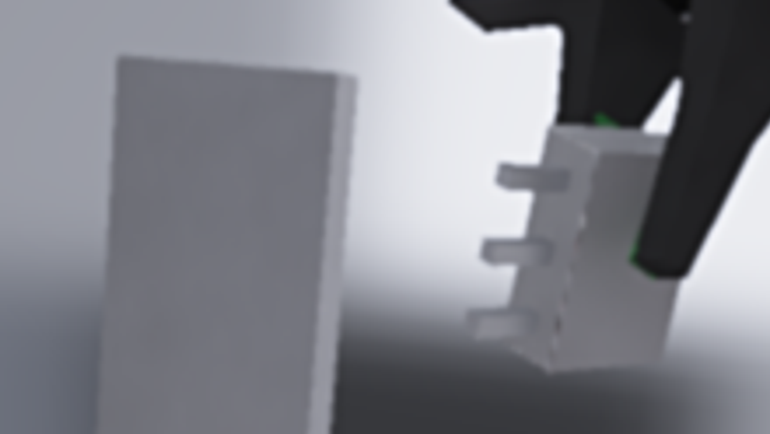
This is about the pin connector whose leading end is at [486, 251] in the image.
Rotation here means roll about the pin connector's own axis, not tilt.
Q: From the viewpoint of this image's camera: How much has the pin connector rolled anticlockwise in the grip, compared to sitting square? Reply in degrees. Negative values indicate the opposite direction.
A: -19
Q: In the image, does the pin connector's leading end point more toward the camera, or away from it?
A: toward
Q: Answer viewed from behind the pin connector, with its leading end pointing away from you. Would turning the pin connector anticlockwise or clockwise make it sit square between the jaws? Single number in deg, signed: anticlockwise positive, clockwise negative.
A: -19
